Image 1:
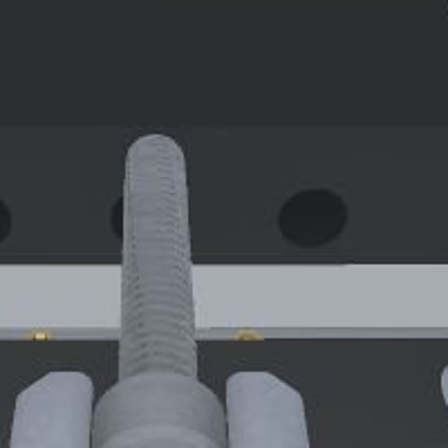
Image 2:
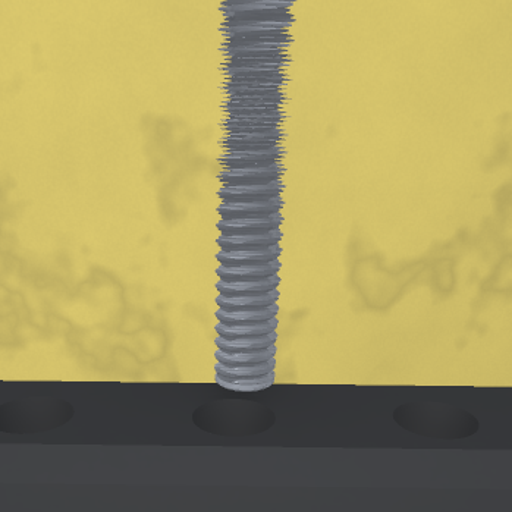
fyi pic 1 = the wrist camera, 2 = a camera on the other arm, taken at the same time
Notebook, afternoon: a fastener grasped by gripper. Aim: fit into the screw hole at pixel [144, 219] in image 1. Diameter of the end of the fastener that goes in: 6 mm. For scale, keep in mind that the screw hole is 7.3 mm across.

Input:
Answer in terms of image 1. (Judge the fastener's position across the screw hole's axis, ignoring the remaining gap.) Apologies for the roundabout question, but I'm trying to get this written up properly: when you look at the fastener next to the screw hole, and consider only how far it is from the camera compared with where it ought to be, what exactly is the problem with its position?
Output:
It's too close to the camera
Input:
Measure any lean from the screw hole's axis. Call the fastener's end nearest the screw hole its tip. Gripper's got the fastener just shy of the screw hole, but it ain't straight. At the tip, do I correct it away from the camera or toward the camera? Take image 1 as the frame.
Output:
Toward
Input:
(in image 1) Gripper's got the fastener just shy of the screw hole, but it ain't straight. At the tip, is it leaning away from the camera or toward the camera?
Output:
Away
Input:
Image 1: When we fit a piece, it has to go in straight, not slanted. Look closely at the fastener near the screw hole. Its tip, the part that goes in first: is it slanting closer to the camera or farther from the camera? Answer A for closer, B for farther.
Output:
B
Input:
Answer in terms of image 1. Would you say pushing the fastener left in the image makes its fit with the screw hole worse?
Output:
No
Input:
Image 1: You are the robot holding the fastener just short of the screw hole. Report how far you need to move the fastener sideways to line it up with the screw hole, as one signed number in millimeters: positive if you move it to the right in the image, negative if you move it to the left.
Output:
-1.0 mm
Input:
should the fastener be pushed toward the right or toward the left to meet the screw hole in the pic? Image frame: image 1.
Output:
toward the left
